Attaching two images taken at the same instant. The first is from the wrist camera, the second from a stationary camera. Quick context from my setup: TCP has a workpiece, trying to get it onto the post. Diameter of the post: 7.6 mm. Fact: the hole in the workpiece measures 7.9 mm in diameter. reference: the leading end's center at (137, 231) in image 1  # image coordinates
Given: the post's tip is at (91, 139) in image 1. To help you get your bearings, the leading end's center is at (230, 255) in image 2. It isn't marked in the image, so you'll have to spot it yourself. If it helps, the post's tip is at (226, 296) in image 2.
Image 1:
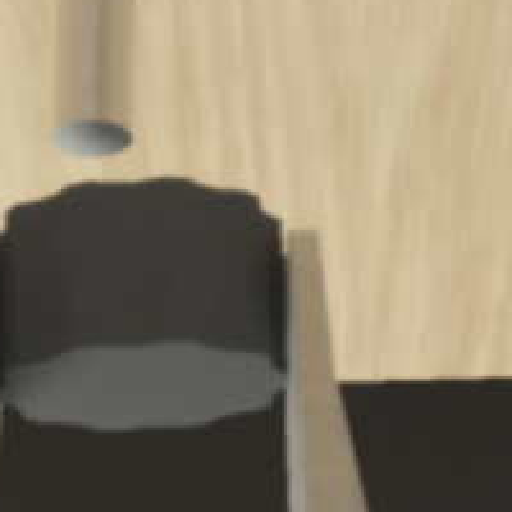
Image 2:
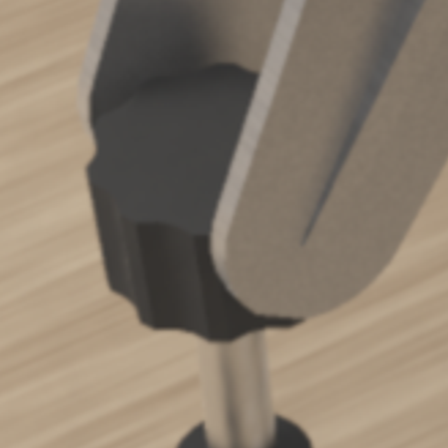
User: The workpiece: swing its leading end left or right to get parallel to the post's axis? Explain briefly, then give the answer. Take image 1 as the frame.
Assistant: Leading end at (137, 231)
10 mm back along its center line: (141, 339)
If it were straight, that would be at (136, 337)
The difference has a component of 4.8 px right
At about 11.53 px/mm, that's 4.8 / 11.53 = 0.4 mm
Its tail end leans asin(0.4 / 10) = 2° that way, so its leading end points left
Final answer: right

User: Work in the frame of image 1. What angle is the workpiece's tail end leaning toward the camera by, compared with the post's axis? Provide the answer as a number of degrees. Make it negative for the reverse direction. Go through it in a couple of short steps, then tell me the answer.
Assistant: If it were straight, the workpiece would be seen about 66° from end-on
It's seen about 69° from end-on
Its tail end leans 69 - 66 = 3° away from the camera, so its leading end points toward the camera
Final answer: -3

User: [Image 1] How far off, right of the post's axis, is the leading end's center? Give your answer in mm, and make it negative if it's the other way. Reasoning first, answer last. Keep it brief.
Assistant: Leading end at (137, 231), post at (91, 139)
Gap along the axis ≈ 8.8 mm
Pushed straight on, it lands at (138, 143)
Its miss has a component of 47.3 px right
Scale that way ≈ 10.94 px/mm
Offset = 47.3 / 10.94 = 4.3 mm
Final answer: +4.3
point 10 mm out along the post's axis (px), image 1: (89, 240)
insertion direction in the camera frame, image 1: [-0.01, -0.86, 0.51]
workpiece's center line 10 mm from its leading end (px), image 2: (219, 180)
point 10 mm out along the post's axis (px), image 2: (218, 220)
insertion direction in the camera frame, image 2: [0.01, 0.69, 0.72]
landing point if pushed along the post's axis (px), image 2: (237, 321)
